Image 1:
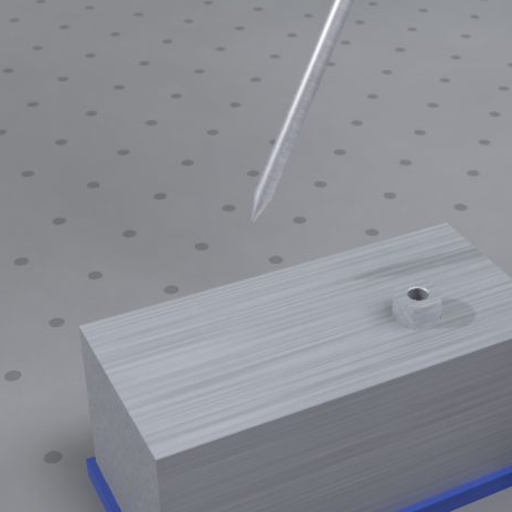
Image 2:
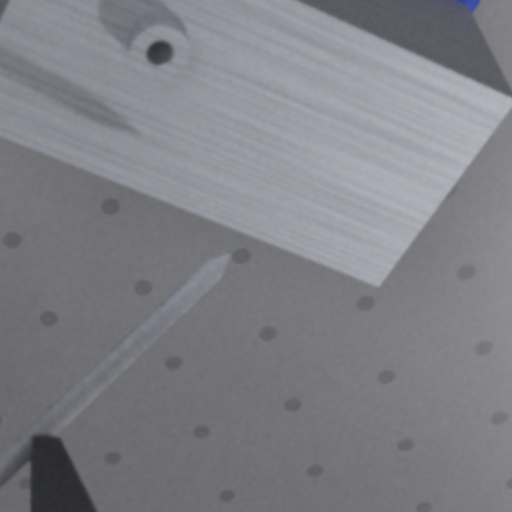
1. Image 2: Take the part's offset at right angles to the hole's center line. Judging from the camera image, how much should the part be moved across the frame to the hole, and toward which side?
4.0 mm toward the left

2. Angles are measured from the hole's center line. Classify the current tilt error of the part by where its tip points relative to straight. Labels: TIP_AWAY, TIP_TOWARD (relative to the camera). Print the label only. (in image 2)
TIP_AWAY

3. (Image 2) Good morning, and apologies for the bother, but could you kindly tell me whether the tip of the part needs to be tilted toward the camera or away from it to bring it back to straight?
Toward

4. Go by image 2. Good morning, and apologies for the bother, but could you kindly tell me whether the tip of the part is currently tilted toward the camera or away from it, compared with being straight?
Away

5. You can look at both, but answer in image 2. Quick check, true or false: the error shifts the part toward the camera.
False

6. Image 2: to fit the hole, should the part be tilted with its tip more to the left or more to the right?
left

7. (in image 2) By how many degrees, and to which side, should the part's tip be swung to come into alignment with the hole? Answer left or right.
33 degrees, left

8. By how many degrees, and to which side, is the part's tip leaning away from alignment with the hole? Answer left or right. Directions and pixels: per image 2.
33 degrees, right
